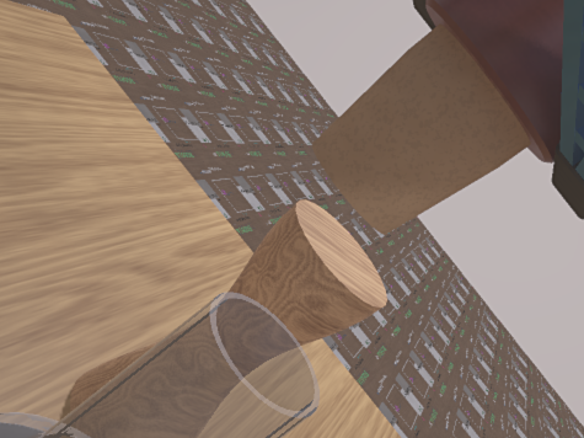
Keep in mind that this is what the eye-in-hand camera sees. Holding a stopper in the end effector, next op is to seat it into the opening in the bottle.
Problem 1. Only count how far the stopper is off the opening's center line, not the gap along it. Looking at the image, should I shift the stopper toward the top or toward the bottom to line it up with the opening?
Shift it toward the bottom of the image.
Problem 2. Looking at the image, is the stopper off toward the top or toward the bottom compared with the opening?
It's off toward the top of the image.
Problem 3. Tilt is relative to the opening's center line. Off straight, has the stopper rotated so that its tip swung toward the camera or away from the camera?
Toward the camera
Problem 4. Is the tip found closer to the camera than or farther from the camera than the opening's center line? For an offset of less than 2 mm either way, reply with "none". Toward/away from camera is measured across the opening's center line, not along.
Closer
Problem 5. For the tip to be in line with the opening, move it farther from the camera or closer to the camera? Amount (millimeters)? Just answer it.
Farther, 11 mm
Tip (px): (350, 188)
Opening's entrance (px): (267, 352)
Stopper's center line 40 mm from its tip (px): (533, 49)
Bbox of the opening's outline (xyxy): [216, 298, 314, 411]
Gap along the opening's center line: 35 mm
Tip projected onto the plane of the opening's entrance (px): (195, 311)
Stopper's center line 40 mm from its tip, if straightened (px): (532, 44)
